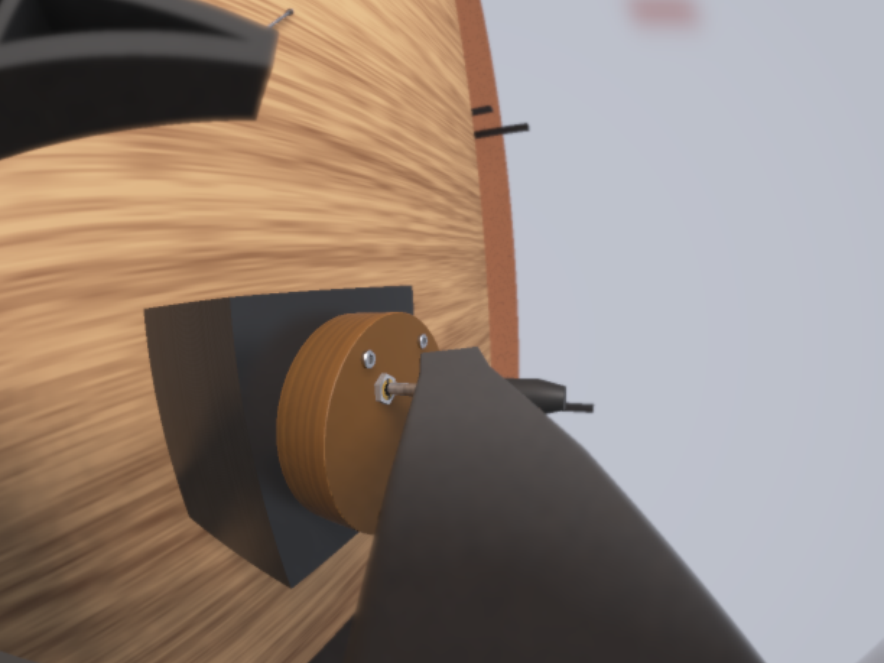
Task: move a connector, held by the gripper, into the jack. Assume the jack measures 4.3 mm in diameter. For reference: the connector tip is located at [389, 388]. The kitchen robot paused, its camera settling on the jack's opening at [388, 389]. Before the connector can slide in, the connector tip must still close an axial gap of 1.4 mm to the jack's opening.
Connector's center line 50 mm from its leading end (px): [549, 397]
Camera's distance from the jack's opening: 11.8 cm
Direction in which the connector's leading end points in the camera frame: [-0.87, 0.01, 0.49]
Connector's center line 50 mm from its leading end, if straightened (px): [550, 401]
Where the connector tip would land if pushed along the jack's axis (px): [386, 387]
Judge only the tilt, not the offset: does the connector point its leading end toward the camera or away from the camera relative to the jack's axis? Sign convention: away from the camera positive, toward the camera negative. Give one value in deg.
2
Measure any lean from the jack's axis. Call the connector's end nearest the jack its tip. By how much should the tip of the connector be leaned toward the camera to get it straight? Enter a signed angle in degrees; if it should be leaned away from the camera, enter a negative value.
2°
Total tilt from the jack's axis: 2°
